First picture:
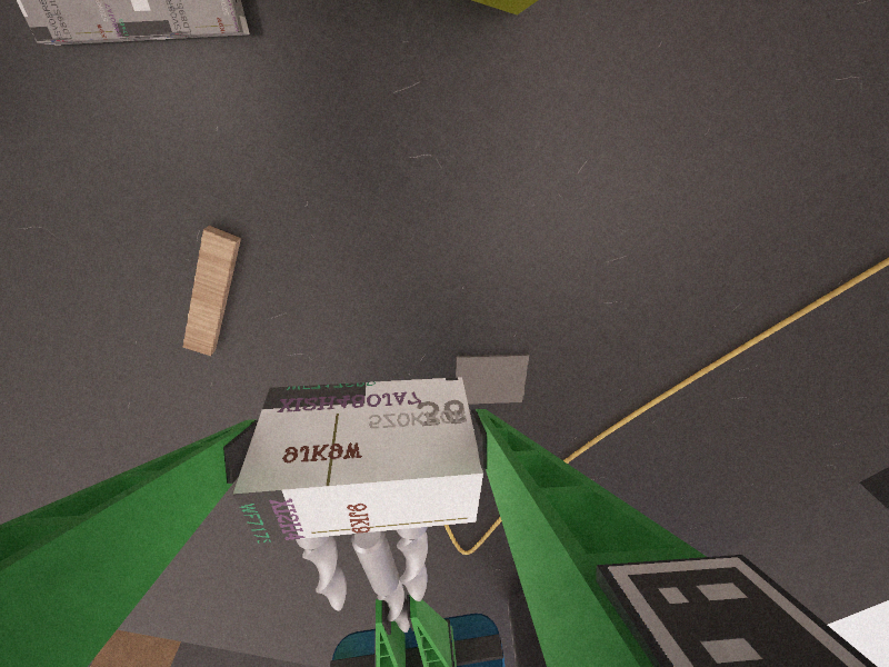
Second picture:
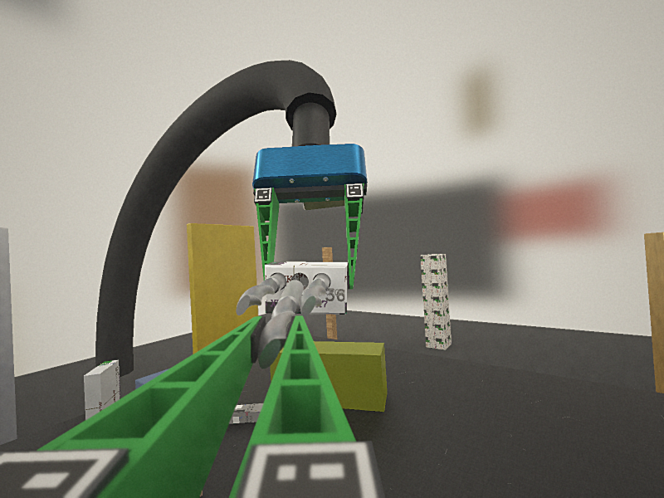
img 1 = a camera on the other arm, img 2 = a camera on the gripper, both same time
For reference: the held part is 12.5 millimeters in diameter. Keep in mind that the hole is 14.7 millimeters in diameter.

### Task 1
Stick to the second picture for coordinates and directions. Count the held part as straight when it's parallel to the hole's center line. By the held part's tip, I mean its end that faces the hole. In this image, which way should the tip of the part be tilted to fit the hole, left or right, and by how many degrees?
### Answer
Right, 5.4 degrees

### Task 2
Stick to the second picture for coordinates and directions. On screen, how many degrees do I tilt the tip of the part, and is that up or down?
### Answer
2.2°, down

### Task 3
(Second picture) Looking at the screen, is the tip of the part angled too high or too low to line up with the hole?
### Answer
Too high

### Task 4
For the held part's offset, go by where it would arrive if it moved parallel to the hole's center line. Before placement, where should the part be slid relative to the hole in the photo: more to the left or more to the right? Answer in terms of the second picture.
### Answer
It should be slid more to the left.

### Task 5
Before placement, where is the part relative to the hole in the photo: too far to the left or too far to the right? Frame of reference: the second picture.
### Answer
It's too far to the right.

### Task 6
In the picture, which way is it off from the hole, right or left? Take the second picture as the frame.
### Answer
right
